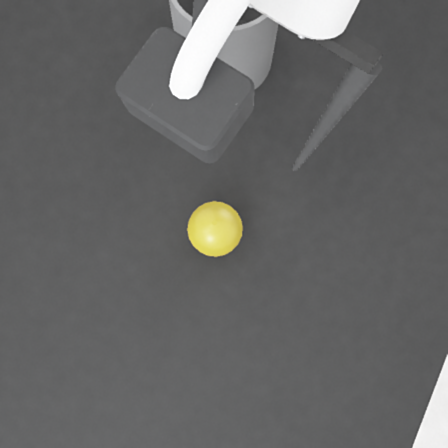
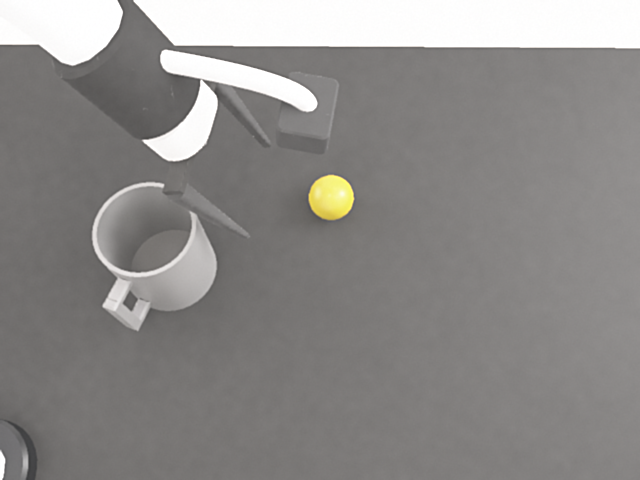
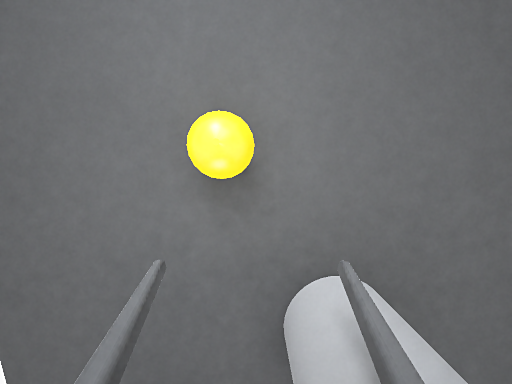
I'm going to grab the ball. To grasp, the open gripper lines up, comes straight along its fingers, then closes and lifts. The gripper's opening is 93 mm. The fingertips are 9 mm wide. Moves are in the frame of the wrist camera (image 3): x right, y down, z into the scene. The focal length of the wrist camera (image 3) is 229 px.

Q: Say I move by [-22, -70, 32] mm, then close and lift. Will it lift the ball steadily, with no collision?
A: Yes
